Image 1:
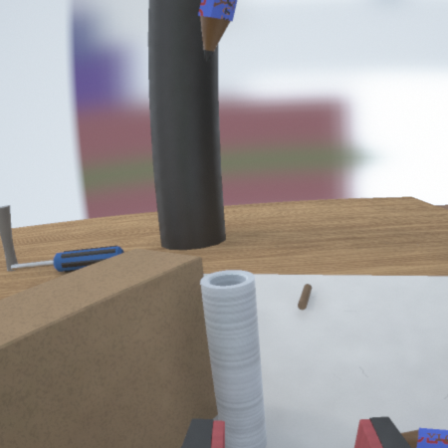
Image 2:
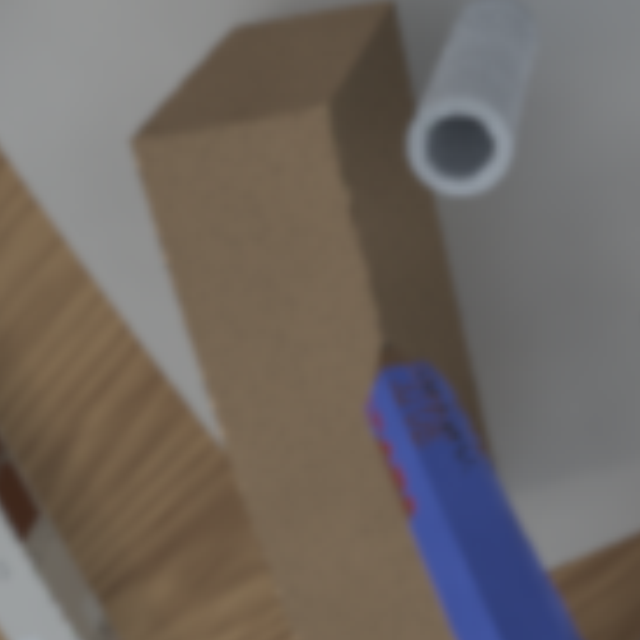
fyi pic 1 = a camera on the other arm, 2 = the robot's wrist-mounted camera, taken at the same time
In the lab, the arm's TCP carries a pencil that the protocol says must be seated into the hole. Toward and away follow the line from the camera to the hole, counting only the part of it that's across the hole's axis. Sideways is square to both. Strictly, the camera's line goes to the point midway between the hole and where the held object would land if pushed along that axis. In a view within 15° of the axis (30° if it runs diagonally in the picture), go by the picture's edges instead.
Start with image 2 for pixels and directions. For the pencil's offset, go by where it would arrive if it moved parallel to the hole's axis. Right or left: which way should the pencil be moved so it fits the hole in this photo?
right
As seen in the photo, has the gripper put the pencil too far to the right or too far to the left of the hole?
It has put it too far to the left.
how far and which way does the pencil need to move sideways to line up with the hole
1 mm right
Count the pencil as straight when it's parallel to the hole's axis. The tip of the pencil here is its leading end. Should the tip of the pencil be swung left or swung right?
It should be swung right.
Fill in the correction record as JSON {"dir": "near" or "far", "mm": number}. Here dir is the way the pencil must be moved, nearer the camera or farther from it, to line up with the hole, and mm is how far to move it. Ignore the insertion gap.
{"dir": "near", "mm": 1}
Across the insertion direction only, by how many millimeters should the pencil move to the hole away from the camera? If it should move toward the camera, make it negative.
-1 mm
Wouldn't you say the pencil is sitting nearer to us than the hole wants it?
No
